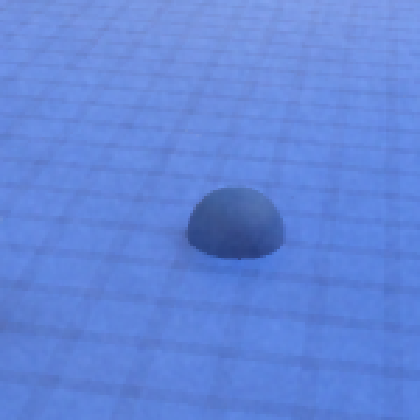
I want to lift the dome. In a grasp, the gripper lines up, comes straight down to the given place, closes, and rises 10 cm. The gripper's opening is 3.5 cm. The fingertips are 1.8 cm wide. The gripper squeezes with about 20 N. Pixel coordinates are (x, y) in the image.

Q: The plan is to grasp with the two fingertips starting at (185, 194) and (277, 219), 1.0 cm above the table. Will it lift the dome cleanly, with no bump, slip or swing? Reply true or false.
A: false
